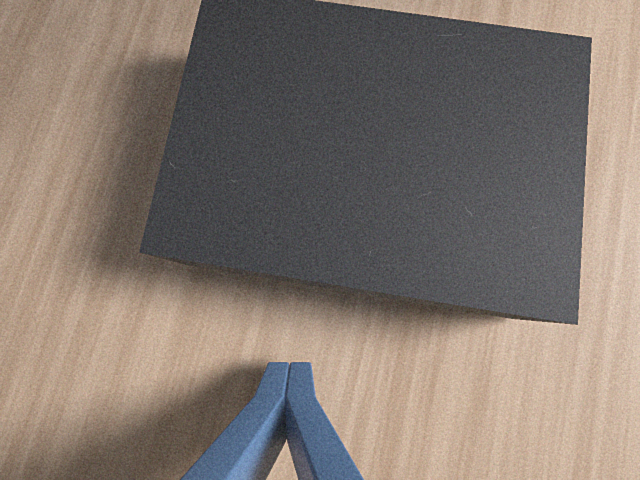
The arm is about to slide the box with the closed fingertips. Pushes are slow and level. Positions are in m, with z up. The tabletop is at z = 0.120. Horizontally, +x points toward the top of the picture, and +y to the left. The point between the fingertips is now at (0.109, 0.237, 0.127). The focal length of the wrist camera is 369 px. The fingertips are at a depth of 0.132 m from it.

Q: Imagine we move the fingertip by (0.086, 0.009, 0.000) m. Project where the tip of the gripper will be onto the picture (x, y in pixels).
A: (270, 156)

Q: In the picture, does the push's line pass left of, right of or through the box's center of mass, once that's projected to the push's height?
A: Left of it

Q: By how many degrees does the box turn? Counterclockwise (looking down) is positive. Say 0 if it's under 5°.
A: -35
